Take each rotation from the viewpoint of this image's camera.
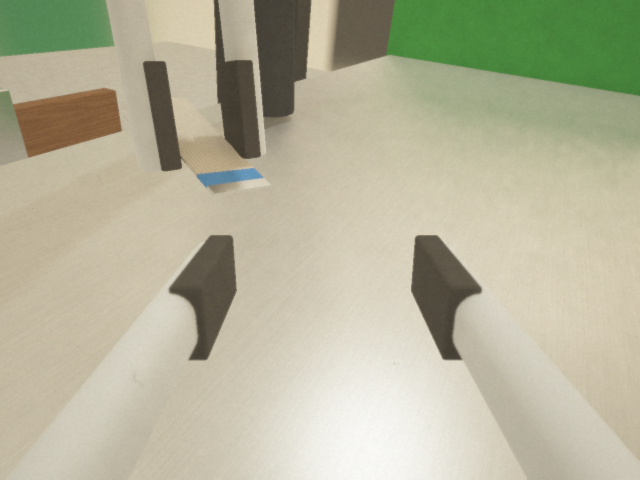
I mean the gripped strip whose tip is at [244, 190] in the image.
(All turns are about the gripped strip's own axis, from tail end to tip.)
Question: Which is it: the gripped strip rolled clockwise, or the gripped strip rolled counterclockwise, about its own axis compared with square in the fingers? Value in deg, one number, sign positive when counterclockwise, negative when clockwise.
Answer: -9
